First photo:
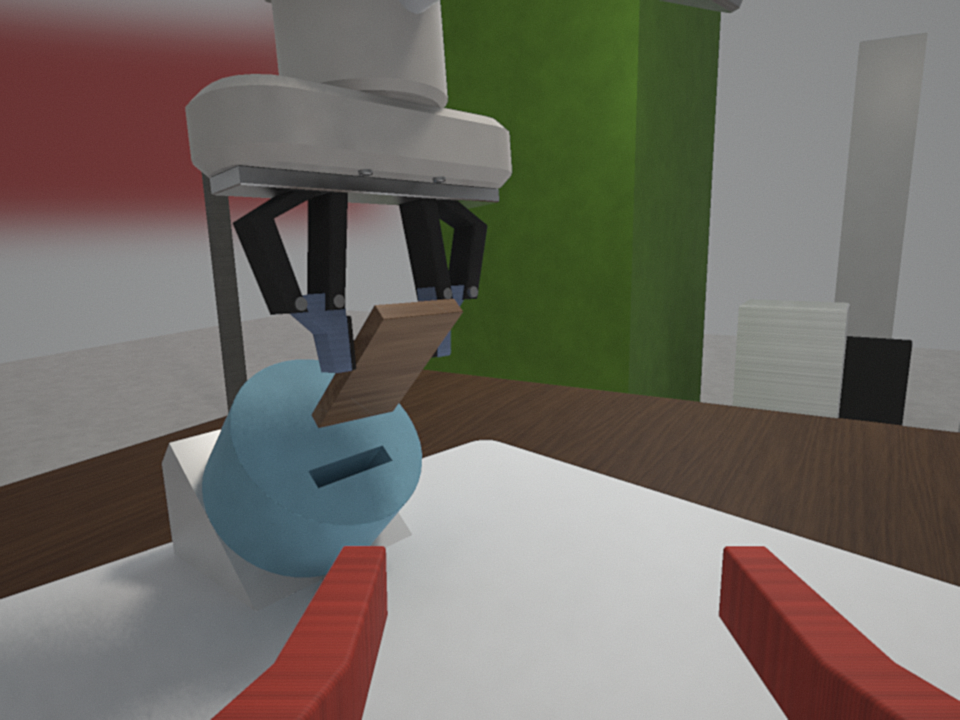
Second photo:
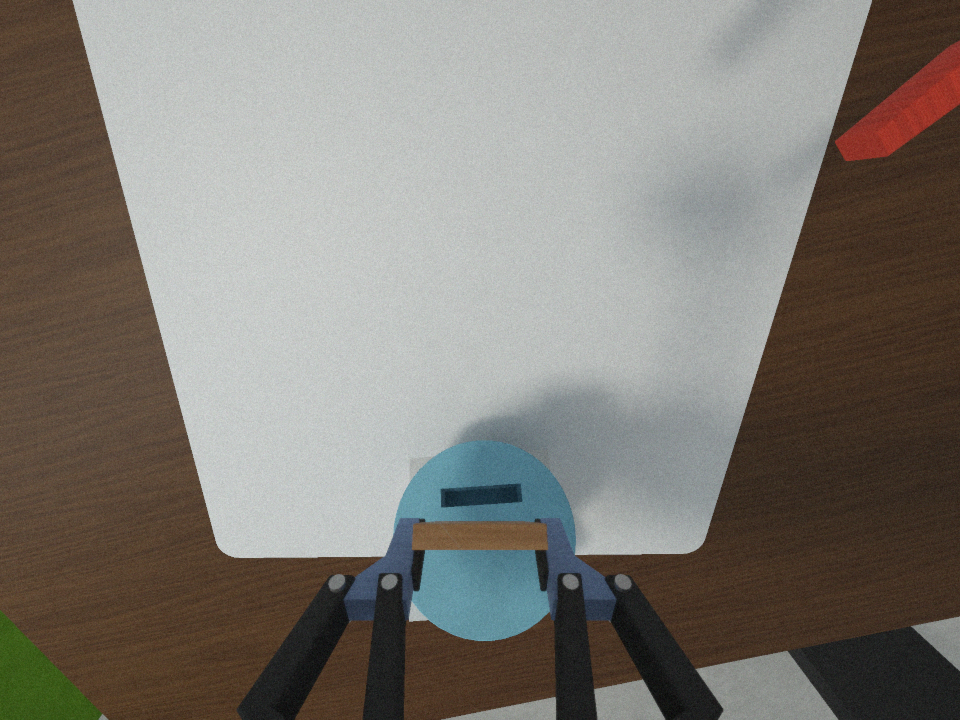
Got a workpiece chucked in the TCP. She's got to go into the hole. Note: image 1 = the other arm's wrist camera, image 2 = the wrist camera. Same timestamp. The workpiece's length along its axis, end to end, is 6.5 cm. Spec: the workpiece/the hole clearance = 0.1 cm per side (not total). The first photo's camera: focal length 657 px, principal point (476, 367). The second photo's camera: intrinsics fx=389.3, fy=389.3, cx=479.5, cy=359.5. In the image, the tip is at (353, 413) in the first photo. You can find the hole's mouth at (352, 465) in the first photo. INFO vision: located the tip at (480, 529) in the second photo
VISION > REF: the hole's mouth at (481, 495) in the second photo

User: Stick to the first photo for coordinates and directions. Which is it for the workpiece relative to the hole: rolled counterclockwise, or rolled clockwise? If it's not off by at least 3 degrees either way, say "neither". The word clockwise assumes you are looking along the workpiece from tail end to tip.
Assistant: Clockwise
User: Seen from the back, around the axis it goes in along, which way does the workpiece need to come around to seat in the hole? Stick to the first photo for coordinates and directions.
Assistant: Counterclockwise
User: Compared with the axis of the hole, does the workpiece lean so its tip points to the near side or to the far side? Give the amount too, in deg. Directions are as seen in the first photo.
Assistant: 0 degrees
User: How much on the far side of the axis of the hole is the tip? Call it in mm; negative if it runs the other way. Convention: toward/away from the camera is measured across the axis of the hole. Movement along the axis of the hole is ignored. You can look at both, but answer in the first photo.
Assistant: 9.1
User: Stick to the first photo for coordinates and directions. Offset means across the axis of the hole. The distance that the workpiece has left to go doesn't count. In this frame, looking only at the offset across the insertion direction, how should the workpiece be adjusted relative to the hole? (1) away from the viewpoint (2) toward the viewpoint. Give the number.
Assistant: 2
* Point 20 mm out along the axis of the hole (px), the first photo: (370, 439)
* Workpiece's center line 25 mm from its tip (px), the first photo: (377, 376)
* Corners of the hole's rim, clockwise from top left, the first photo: (307, 471), (382, 445), (392, 460), (318, 488)
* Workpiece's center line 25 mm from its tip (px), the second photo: (480, 531)
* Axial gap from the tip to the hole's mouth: 18.0 mm
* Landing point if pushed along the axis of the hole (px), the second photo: (480, 528)
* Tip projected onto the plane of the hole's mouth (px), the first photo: (338, 437)
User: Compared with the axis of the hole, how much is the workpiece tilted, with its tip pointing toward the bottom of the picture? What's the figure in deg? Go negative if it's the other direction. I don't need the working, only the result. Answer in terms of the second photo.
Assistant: 0
